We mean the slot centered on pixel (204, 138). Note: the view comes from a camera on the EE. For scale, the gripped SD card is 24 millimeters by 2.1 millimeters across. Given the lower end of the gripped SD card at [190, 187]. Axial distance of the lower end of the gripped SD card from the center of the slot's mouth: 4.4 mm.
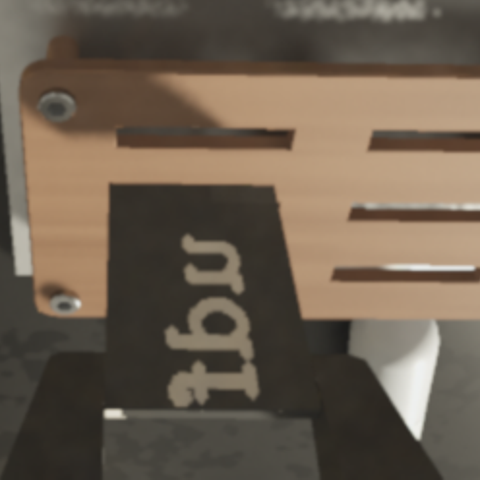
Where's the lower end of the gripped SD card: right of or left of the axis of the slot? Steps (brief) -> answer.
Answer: Leading end at [190, 187], slot at [204, 138]
Gap along the axis ≈ 4.4 mm
Pushed straight in, it lands at [188, 165]
Its miss has a component of 19.3 px left
Scale that way ≈ 6.76 px/mm
Offset = 19.3 / 6.76 = 2.9 mm
Answer: left

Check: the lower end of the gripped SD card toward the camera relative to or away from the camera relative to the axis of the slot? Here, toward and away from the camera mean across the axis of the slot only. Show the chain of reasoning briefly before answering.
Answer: Leading end at [190, 187], slot at [204, 138]
Gap along the axis ≈ 4.4 mm
Pushed straight in, it lands at [188, 165]
Its miss has a component of 25.0 px away from the camera
Scale that way ≈ 4.9 px/mm
Offset = 25.0 / 4.9 = 5.1 mm
Answer: away

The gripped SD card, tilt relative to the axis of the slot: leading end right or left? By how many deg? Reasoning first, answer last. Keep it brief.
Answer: Leading end at [190, 187]
30 mm back along its center line: [210, 396]
If it were straight, that would be at [212, 388]
The difference has a component of 3.3 px left
At about 8.94 px/mm, that's 3.3 / 8.94 = 0.4 mm
Its back end leans asin(0.4 / 30) = 1° that way, so its leading end points right
Answer: right, 1°

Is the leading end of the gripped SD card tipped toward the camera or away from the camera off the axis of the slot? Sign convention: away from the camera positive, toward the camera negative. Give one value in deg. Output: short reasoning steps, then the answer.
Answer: If it were straight, the gripped SD card would be seen about 47° from end-on
It's seen about 50° from end-on
Its back end leans 50 - 47 = 3° away from the camera, so its leading end points toward the camera
Answer: -3

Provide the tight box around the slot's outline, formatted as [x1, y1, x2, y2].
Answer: [116, 127, 294, 149]

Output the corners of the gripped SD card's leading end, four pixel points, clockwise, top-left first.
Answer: [108, 181], [274, 183], [272, 193], [108, 190]

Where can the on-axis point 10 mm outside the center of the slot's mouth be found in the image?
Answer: [211, 189]
